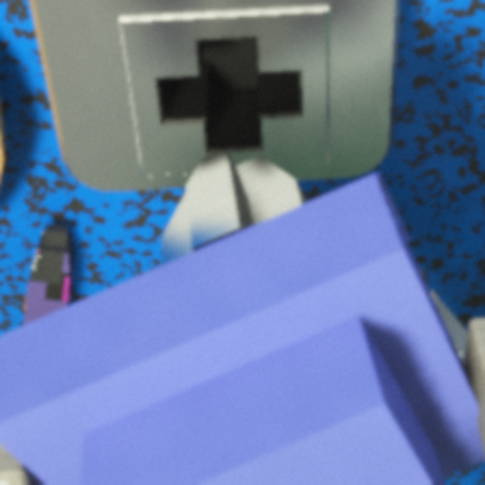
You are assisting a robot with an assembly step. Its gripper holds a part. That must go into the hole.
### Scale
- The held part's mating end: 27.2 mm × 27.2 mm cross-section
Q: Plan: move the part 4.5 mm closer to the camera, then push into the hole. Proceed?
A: No. Tilt the part's rear end 7 degrees left, pivoting on its tip. Turn it 20 degrees clockwise, as seen from its rear end. Then make that move, and guide it straight in.
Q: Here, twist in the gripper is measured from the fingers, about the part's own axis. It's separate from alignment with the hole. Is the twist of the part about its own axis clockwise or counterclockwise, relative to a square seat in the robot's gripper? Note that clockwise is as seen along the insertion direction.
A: Counterclockwise
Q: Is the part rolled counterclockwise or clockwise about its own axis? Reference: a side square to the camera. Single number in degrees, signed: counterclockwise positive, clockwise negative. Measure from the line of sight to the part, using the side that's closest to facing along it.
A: 16
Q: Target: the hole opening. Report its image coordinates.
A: (230, 97)
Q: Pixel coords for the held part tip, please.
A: (229, 178)
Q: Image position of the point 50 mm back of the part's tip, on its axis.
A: (269, 419)
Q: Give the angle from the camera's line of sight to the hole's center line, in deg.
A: 38 degrees
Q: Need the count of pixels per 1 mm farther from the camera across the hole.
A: 3.6
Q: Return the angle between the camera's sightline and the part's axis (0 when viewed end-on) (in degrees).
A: 44 degrees
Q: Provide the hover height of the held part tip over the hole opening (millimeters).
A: 20.2 mm
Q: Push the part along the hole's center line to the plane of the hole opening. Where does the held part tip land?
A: (230, 113)
